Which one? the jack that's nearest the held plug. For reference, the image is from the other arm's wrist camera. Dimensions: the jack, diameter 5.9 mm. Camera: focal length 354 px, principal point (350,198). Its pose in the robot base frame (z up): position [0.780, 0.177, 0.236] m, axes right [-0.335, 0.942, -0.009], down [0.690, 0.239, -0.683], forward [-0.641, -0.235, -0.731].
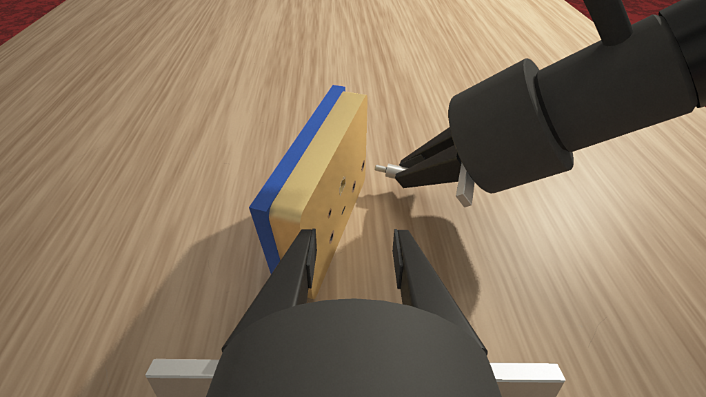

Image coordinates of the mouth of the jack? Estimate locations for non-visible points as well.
(363,165)
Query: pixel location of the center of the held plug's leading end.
(375,167)
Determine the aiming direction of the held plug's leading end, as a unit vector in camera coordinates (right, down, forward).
[-0.96, -0.24, 0.17]
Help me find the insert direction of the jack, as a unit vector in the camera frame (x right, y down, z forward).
[-0.95, -0.22, 0.21]
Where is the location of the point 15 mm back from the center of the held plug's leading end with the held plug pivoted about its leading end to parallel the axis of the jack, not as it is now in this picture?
(391,170)
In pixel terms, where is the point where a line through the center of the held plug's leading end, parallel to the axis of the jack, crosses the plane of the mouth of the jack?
(364,165)
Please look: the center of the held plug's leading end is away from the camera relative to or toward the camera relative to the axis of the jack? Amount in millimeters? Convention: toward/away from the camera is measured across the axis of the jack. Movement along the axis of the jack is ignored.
Hard to tell from this view: somewhere between 3.0 mm away and 21.0 mm away. I'd look again from closer, or from another side.
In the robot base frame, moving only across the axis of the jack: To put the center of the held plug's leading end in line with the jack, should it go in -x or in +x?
+x
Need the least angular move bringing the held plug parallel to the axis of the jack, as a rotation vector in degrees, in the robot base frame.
[3, 0, -1]
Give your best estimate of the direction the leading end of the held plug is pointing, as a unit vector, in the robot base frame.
[0.04, -1.00, 0.05]
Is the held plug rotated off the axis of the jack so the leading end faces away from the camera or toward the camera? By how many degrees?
Unclear from this view: probably between 10 deg toward and 29 deg away. I'd look again from closer, or from another side.
